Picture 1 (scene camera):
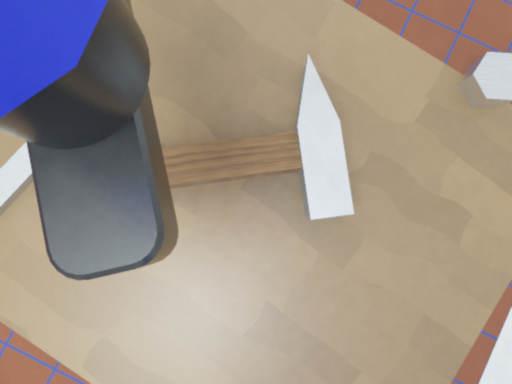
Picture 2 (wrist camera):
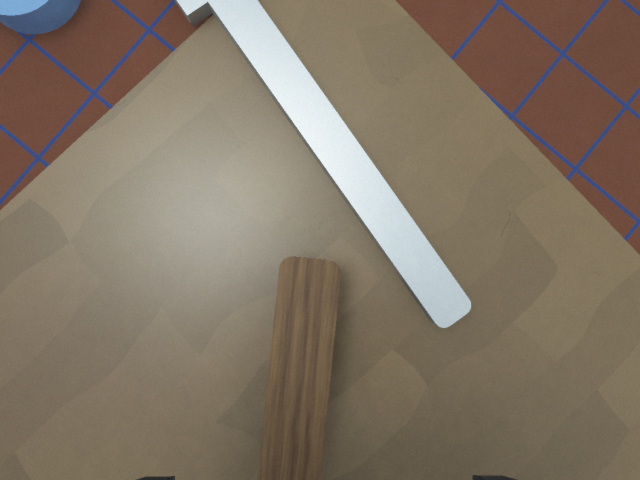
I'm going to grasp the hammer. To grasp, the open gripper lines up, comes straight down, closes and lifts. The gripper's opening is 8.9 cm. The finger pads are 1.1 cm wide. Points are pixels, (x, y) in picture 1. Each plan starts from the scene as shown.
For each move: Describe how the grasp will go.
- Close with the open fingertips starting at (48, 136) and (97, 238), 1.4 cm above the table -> It slips out as the fingers close.
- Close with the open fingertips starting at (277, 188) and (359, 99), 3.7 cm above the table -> The fingers miss it, and close on air.
